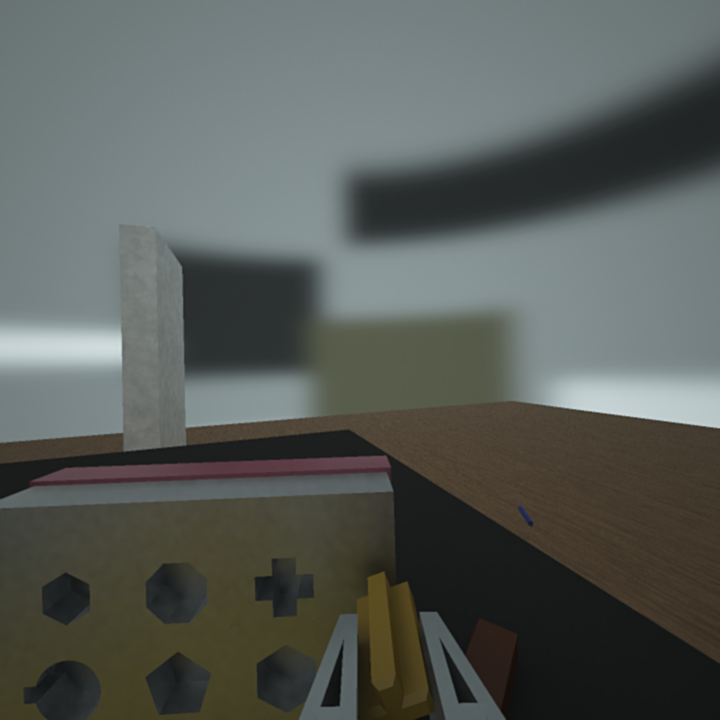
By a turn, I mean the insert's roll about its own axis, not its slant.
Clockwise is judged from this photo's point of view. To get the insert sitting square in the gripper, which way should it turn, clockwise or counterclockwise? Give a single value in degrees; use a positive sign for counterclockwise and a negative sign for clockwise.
-19
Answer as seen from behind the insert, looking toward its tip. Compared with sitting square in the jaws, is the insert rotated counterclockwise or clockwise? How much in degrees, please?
19° counterclockwise
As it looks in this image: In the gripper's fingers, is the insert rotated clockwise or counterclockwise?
counterclockwise
